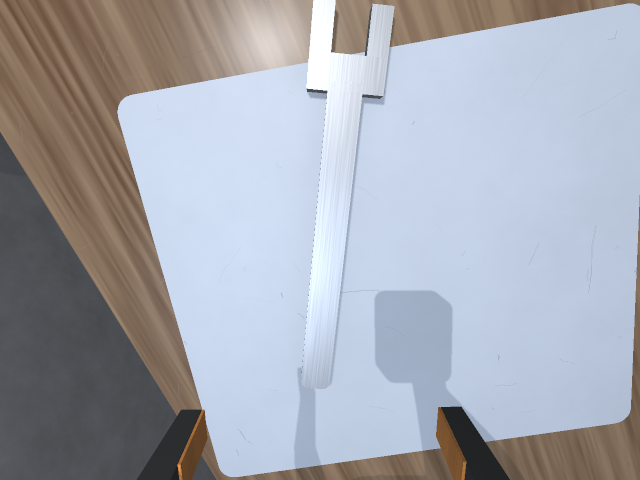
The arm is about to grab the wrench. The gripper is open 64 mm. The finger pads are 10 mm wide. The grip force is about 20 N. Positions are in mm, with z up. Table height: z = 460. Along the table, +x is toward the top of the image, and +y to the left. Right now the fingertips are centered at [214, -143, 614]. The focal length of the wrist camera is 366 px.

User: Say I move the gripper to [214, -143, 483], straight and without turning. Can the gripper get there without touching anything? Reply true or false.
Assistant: true

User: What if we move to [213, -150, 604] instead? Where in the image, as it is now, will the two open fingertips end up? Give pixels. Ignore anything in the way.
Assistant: [240, 401] and [450, 399]

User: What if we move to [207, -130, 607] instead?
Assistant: [174, 425] and [387, 423]

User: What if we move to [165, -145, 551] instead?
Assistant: [258, 413] and [392, 412]

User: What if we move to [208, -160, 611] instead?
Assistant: [272, 432] and [492, 430]

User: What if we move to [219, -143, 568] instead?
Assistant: [240, 328] and [401, 326]

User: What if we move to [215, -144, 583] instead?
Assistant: [236, 358] and [414, 356]

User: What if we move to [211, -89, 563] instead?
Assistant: [115, 340] and [269, 339]
